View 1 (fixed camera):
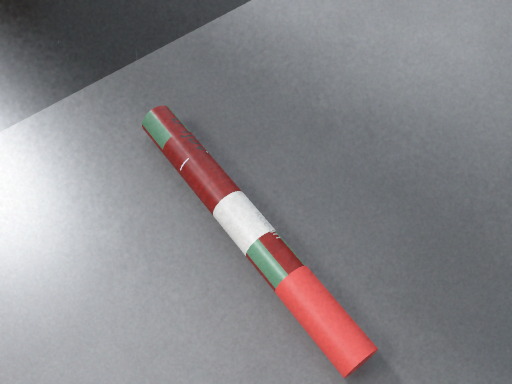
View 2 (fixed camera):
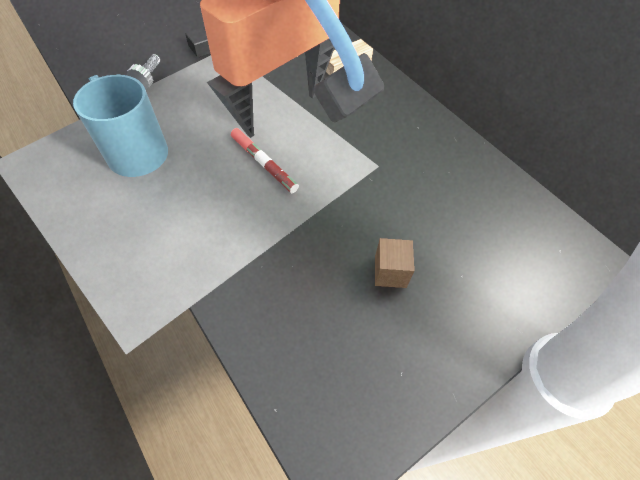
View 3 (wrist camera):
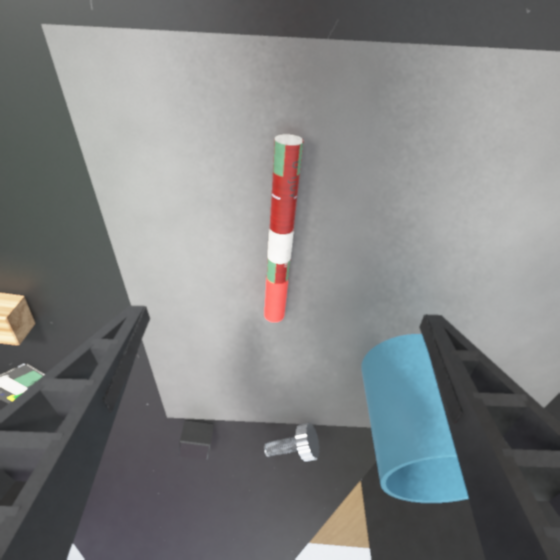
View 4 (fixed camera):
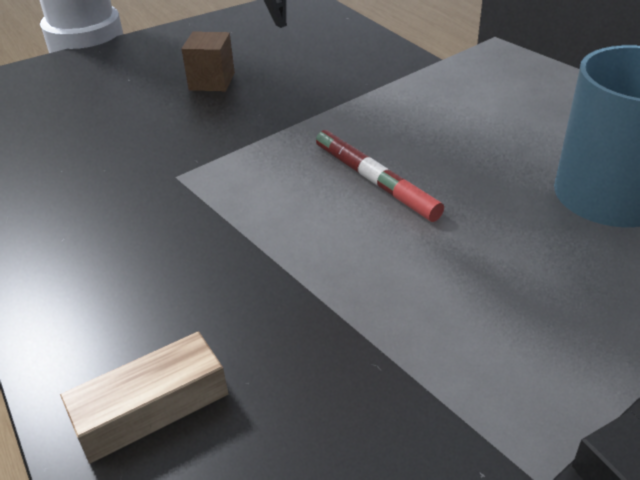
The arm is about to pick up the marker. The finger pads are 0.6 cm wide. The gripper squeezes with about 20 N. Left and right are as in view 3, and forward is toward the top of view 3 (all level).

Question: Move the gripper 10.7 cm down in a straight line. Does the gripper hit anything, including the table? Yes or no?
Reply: No
